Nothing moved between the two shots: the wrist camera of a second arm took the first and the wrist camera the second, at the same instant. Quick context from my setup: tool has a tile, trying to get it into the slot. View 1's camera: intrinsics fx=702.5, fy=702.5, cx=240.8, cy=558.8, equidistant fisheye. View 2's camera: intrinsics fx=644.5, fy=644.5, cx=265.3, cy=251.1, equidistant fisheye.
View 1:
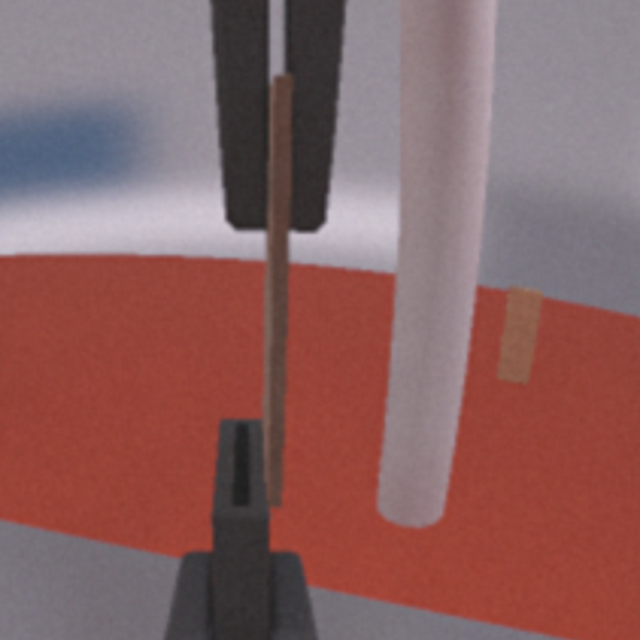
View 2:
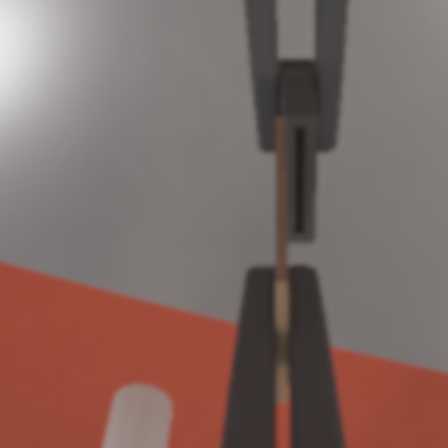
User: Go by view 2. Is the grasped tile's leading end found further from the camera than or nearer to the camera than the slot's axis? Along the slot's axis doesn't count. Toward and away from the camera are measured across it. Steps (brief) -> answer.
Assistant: View 2: tip at (280, 174), slot at (299, 183)
View 1: tip at (271, 460), slot at (241, 460)
Let g be the gap along the axis, d the offset away from view 2's camera, and s the offset to the right in view 2
s ≈ -5.3 mm
In view 2 it looks -2.9 mm out along the axis: 0.54 g + 0.84 d + 0.02 s = -2.9
In view 1 it looks -0.1 mm out along the axis: 0.91 g + 0.42 d - 0.01 s = -0.1
Solving: g = 1.9 mm, d = -4.6 mm
So: nearer
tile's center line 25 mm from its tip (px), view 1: (274, 328)
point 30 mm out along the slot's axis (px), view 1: (241, 305)
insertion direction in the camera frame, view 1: [0.00, 0.84, 0.55]
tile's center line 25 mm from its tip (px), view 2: (281, 227)
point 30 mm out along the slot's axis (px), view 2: (303, 248)
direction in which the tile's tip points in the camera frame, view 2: [0.01, -0.63, 0.78]
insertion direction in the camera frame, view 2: [0.01, -0.63, 0.78]
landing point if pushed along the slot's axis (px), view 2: (280, 170)
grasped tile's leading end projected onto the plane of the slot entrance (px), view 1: (271, 470)
